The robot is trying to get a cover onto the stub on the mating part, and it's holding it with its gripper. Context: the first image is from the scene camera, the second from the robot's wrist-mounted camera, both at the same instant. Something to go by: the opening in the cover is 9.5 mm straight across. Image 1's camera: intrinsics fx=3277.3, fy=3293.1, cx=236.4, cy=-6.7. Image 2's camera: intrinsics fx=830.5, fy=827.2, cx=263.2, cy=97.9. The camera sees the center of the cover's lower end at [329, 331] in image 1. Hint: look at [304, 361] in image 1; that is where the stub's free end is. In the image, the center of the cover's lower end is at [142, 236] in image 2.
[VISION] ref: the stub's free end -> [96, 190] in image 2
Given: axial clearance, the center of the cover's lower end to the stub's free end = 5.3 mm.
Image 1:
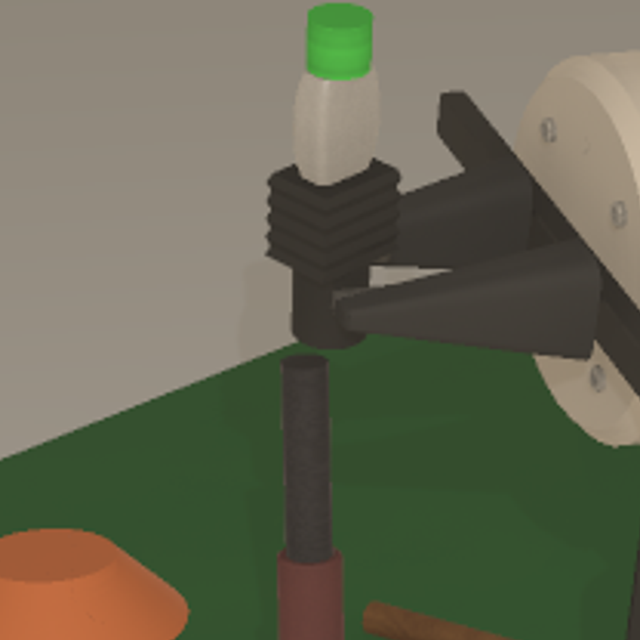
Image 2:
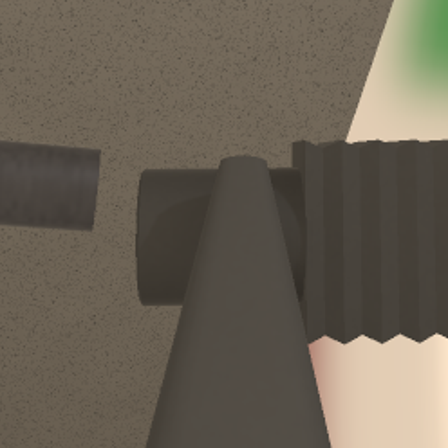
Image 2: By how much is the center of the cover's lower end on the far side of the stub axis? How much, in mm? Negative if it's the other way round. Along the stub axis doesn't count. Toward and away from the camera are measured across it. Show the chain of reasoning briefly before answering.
Image 2: leading end at [142, 236], stub at [96, 190]
Image 1: leading end at [329, 331], stub at [304, 361]
Let g be the gap along the axis, d the offset away from image 2's camera, and s the offset downward in image 2
s ≈ 4.6 mm
In image 2 it looks 5.4 mm out along the axis: 1.0 g - 0.03 d = 5.4
In image 1 it looks 4.8 mm across the axis (right is positive): -0.65 d + 0.76 s = 4.8
Solving: g = 5.3 mm, d = -2.0 mm
=> -2.0
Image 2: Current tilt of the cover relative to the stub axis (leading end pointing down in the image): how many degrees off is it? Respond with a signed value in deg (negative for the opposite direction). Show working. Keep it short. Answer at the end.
Leading end at [142, 236]
30 mm back along its center line: [417, 233]
If it were straight, that would be at [402, 254]
The difference has a component of 22.7 px up in the image
At about 8.95 px/mm, that's 22.7 / 8.95 = 2.5 mm
Its back end leans asin(2.5 / 30) = 5° that way, so its leading end points down in the image
=> 5
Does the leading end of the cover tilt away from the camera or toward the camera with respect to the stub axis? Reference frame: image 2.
away
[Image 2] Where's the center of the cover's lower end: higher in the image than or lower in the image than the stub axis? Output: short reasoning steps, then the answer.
Leading end at [142, 236], stub at [96, 190]
Gap along the axis ≈ 5.3 mm
Pushed straight on, it lands at [92, 233]
Its miss has a component of 43.3 px down in the image
Scale that way ≈ 9.32 px/mm
Offset = 43.3 / 9.32 = 4.6 mm
=> lower
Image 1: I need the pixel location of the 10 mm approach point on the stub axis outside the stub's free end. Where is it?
[303, 310]
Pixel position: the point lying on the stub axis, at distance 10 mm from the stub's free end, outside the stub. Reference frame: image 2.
[186, 197]
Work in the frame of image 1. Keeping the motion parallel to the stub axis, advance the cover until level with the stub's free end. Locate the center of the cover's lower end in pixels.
[330, 358]
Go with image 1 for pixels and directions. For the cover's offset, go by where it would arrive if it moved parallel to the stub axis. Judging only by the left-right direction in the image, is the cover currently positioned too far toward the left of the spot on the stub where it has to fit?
No
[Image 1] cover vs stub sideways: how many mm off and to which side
4.8 mm, right
